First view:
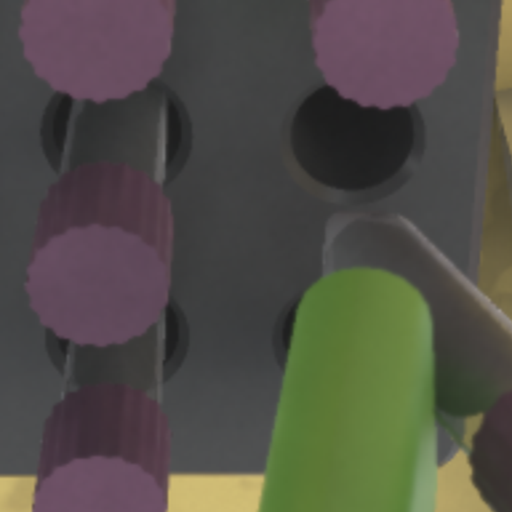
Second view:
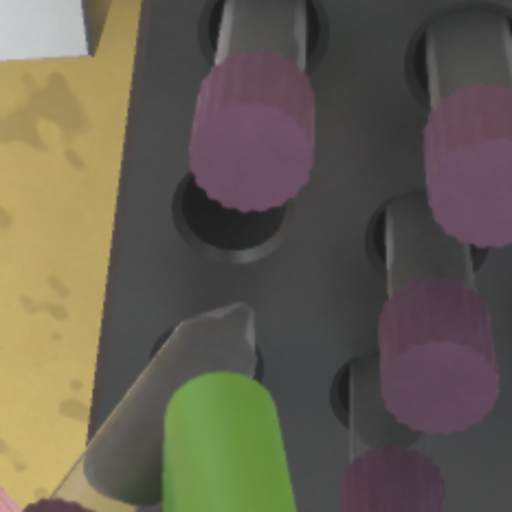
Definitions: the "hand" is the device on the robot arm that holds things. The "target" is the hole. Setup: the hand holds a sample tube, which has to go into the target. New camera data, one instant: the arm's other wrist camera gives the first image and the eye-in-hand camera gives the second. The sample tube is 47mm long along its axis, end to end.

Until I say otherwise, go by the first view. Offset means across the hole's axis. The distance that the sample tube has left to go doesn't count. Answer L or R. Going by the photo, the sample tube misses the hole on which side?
L

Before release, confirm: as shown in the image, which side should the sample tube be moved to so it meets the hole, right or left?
Right

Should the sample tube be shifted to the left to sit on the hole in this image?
No

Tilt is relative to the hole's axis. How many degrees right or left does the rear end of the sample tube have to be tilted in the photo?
19° left.

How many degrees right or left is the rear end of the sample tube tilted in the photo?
19° right.

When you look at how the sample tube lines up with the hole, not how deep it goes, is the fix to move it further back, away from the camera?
Yes

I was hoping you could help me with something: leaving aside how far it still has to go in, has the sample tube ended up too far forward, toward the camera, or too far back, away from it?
forward
